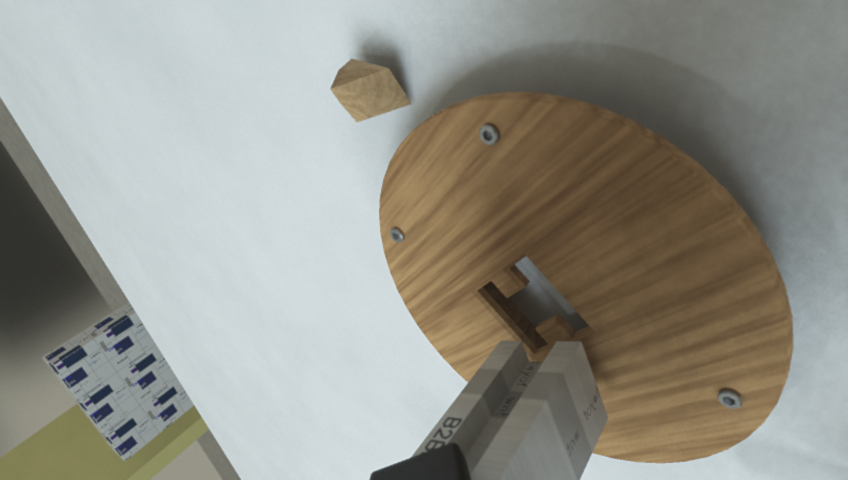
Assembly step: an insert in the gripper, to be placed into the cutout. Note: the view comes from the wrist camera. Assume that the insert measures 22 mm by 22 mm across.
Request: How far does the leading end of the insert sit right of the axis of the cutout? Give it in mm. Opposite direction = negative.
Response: 14.4
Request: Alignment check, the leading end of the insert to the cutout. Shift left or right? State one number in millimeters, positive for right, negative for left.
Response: -14.4
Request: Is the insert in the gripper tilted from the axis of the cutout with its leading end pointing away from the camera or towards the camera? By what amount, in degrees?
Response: away, 6.8°
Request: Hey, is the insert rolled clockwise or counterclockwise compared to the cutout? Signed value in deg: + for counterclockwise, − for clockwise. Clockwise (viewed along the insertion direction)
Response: -26.1
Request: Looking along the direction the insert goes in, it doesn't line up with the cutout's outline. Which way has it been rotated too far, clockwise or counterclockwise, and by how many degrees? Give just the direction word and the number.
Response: clockwise 26.1
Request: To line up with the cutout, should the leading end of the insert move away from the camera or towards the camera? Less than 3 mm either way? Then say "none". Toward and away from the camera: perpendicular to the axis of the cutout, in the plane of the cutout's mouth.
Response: towards
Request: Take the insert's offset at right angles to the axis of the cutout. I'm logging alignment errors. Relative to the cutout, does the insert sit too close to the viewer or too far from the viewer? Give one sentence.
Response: It sits too far from the viewer.
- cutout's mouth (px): (528, 310)
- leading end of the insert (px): (554, 375)
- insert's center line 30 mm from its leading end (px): (500, 464)
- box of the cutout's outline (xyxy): [479, 262, 583, 353]
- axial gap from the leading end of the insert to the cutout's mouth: 7.1 mm
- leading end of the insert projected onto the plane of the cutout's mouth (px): (567, 356)
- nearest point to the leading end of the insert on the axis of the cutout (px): (514, 327)
